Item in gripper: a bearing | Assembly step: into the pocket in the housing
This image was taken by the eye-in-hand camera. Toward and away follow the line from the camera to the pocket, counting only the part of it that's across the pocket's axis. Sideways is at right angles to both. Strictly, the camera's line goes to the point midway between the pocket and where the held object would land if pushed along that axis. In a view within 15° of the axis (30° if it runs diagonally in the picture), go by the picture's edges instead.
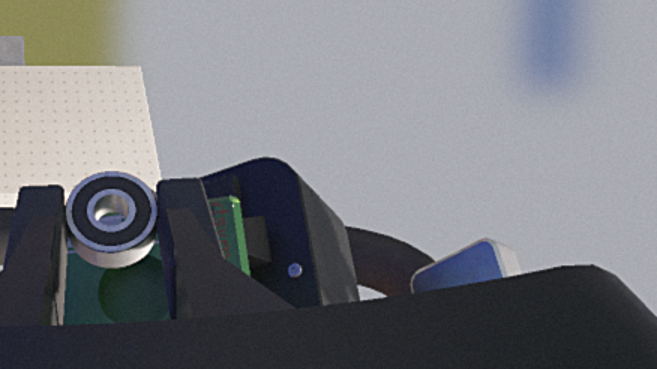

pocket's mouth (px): [136, 290]
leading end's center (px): [112, 227]
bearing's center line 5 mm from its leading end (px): [111, 215]
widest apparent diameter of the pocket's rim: 79 px
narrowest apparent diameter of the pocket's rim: 73 px
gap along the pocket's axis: 3.05 cm
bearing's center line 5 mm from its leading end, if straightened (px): [107, 217]
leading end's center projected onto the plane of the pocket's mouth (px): [136, 273]
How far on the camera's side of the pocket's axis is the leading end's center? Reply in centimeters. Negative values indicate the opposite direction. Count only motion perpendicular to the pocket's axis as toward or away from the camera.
-0.40
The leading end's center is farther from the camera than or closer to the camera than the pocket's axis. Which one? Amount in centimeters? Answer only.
farther, 0.40 cm
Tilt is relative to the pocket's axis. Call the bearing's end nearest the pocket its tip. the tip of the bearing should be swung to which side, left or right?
right
